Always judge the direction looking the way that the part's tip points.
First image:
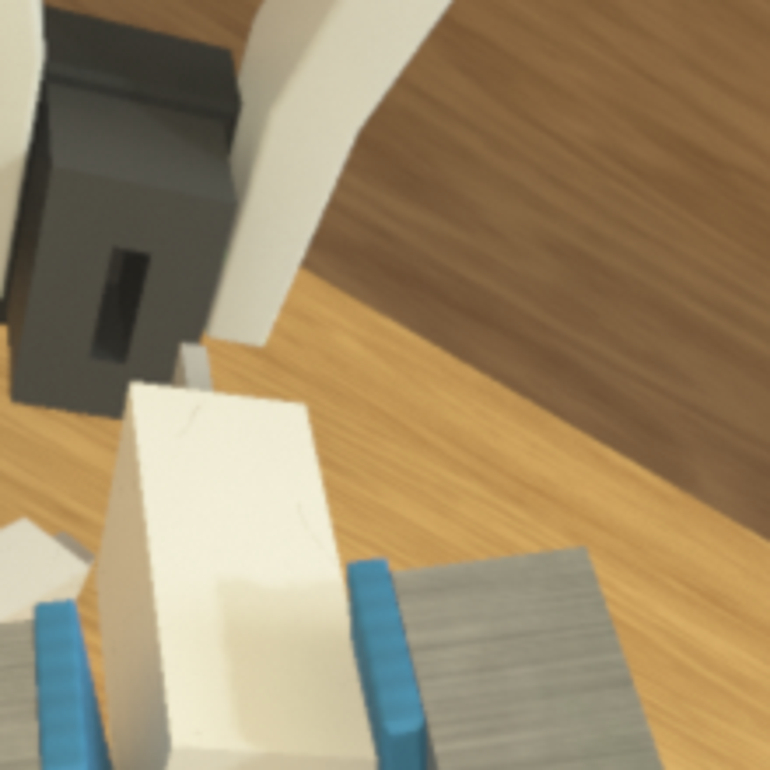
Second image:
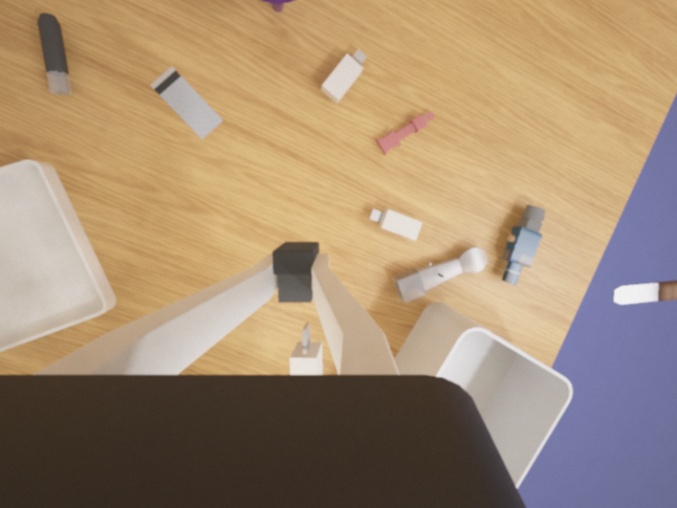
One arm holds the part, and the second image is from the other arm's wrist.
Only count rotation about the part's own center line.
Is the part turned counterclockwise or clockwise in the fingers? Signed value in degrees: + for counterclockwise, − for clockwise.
-17
